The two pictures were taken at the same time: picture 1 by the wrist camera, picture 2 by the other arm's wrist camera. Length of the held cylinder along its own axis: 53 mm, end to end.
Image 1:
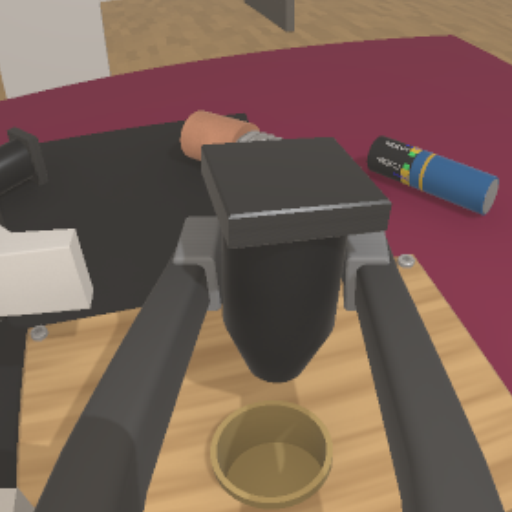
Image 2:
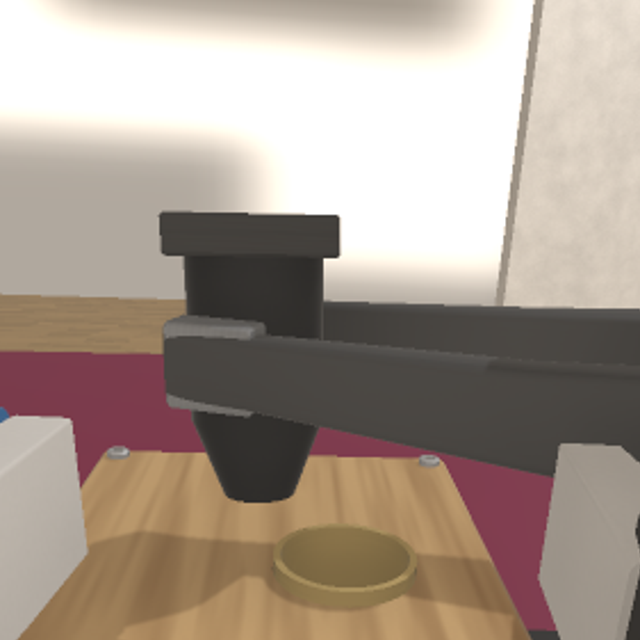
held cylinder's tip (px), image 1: [275, 361]
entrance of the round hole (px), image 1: [271, 448]
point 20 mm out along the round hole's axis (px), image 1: [266, 401]
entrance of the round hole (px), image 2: [345, 554]
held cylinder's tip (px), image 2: [259, 492]
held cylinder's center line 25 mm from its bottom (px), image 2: [256, 371]
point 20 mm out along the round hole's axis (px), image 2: [350, 464]
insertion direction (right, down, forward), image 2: [-0.05, 0.91, 0.42]
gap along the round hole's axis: 11 mm
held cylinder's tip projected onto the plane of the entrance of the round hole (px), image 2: [259, 539]
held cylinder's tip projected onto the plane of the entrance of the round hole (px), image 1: [277, 387]

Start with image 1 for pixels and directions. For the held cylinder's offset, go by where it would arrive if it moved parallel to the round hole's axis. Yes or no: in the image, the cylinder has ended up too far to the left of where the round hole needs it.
No

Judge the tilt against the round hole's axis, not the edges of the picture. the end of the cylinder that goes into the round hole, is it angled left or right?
left

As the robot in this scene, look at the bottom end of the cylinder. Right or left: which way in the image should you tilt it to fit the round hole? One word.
right

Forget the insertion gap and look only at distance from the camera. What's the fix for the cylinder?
Move it toward the camera.

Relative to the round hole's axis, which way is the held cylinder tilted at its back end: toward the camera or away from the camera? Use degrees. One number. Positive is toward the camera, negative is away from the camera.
-3

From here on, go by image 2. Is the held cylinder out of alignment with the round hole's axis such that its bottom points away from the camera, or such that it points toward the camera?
toward

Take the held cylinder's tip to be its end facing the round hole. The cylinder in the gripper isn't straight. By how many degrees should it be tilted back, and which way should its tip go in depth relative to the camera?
6°, tip away from the camera

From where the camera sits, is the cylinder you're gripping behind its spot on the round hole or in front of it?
Behind

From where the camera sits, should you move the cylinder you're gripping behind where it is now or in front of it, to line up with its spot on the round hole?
In front
